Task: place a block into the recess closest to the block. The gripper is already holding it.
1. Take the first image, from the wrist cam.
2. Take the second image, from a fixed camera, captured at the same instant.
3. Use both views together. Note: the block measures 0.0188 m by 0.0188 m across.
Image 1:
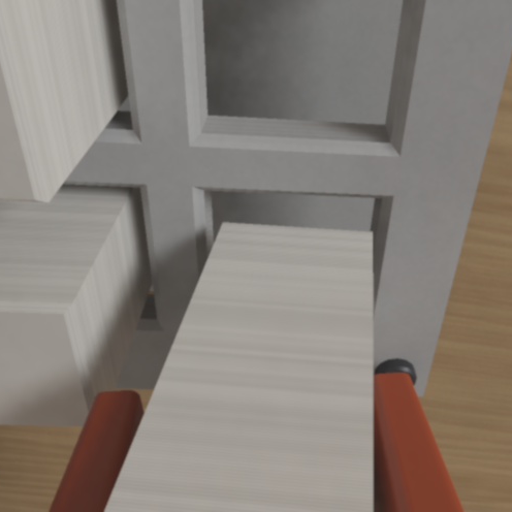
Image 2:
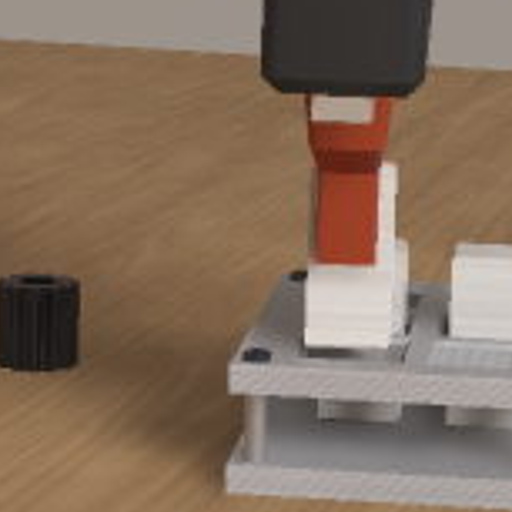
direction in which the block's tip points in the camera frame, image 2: [-0.03, 1.00, 0.05]
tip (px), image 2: [348, 344]
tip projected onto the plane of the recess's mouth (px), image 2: [348, 348]
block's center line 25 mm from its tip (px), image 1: [267, 451]
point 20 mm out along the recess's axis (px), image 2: [356, 262]
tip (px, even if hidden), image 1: [297, 281]
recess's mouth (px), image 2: [352, 348]
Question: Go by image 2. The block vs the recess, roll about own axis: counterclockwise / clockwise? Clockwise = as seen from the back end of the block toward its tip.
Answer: counterclockwise
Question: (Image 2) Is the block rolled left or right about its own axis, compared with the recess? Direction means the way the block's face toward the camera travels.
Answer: right
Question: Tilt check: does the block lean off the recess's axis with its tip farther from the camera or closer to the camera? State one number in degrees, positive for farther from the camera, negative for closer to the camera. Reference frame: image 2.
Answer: -6.0
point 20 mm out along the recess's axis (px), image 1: [285, 392]
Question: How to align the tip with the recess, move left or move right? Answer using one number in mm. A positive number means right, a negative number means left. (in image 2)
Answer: 1.1
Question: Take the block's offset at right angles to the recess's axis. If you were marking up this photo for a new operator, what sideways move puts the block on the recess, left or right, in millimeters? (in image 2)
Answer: Right, 1.1 mm
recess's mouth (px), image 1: [290, 269]
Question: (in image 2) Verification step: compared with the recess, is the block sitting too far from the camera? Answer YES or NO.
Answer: NO
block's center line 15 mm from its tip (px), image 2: [350, 278]
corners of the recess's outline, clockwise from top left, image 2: [308, 335], [405, 340], [398, 361], [298, 356]
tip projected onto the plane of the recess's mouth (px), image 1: [298, 275]
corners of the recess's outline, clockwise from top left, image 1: [202, 195], [383, 203], [363, 332], [209, 327]
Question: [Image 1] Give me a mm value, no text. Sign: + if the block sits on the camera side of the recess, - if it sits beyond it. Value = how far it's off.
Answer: -1.0
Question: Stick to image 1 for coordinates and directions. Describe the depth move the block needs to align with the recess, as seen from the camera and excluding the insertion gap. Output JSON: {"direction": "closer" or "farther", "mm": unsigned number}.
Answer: {"direction": "closer", "mm": 1.0}
